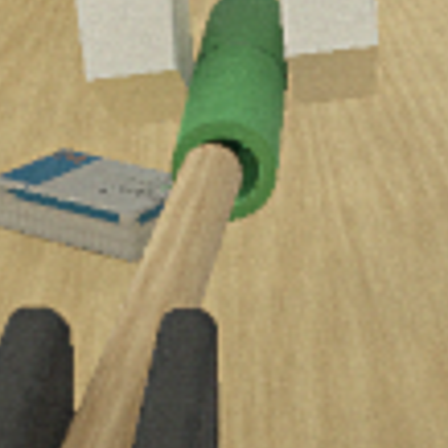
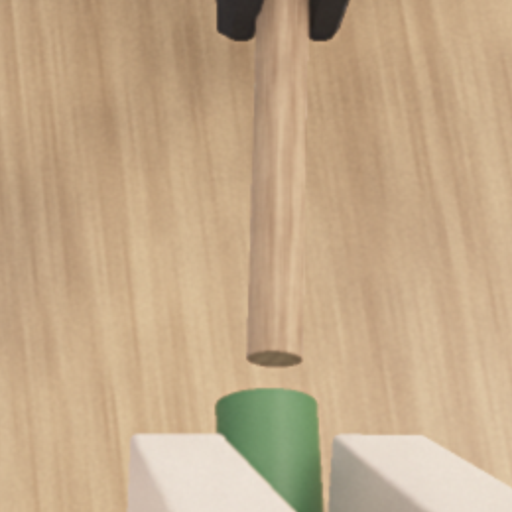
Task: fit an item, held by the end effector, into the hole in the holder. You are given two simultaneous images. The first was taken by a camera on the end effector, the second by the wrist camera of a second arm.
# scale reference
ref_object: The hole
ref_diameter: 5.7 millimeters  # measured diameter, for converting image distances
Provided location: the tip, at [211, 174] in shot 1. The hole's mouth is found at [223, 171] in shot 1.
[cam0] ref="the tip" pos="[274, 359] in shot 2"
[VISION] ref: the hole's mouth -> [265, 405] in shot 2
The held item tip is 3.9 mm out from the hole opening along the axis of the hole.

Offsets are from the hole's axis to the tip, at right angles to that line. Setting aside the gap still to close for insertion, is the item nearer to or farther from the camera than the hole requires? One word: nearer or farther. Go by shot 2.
nearer
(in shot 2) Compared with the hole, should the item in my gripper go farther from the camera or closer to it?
It should go farther from the camera.
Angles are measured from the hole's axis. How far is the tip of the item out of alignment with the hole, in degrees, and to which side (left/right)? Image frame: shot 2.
4 degrees, left
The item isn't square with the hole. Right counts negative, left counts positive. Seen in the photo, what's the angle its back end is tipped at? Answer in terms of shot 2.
-4°
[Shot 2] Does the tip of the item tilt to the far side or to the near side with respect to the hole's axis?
far side
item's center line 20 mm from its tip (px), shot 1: [170, 284]
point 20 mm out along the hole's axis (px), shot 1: [201, 299]
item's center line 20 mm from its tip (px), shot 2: [279, 158]
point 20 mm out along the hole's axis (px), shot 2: [256, 209]
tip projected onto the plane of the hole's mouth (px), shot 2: [276, 399]
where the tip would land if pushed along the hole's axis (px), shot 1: [215, 152]
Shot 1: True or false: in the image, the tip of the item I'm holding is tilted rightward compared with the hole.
True
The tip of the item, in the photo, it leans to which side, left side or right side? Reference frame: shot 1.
right
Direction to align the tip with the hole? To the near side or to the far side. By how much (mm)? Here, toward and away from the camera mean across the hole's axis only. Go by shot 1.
far side, 1 mm
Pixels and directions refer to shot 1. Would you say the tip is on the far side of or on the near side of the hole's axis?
near side
